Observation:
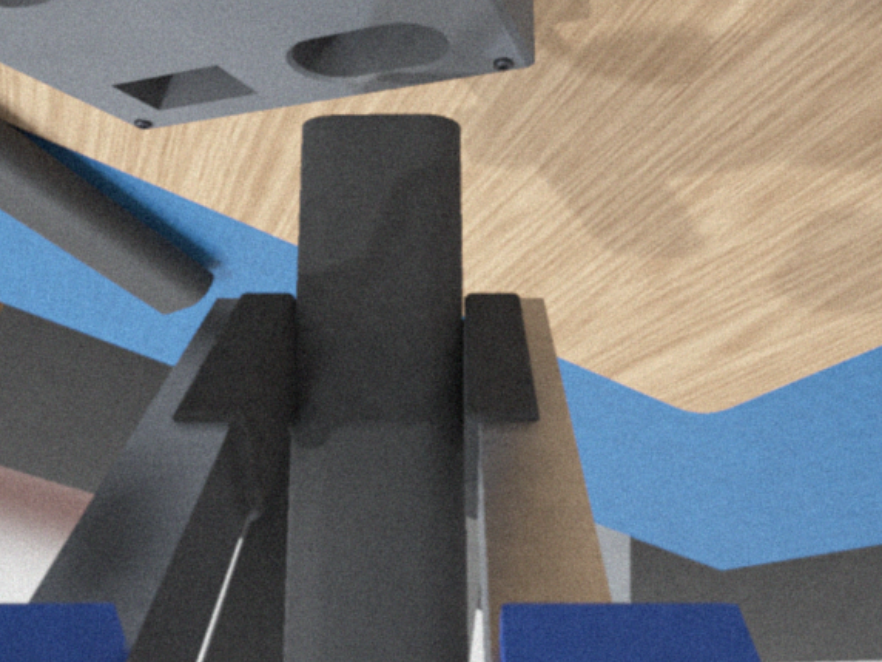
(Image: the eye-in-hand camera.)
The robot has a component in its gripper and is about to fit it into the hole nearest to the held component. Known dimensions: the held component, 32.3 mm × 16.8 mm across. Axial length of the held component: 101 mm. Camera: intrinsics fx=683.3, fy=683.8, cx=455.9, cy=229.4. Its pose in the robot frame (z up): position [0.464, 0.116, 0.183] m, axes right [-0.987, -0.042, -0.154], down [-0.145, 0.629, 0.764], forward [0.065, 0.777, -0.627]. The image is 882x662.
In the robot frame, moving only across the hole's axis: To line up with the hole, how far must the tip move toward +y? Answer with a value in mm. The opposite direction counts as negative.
-4.1
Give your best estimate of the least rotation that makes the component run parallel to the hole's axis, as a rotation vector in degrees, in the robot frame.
[2, 1, 0]
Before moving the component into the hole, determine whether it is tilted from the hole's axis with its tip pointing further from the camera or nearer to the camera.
nearer
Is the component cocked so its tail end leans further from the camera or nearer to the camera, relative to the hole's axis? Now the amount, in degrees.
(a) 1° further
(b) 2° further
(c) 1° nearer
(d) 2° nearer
b
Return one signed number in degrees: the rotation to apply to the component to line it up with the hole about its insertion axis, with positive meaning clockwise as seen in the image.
-20
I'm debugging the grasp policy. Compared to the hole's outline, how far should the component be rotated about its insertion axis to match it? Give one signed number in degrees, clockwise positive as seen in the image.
-20°
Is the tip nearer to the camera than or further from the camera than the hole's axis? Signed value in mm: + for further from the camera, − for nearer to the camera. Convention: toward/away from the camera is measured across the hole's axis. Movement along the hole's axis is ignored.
4.3
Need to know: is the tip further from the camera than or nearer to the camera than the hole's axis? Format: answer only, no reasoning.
further
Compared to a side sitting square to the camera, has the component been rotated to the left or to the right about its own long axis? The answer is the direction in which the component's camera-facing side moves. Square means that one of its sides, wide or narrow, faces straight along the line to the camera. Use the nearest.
left
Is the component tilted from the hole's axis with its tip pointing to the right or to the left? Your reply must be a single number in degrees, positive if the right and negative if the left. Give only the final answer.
-1
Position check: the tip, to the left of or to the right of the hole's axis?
right
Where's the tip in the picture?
(381, 128)
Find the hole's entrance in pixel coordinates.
(369, 55)
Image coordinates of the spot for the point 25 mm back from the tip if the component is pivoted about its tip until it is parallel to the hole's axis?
(378, 248)
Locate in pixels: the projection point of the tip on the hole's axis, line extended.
(367, 119)
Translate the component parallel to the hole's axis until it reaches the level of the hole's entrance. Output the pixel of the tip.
(383, 66)
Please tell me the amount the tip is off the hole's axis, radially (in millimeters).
5.2
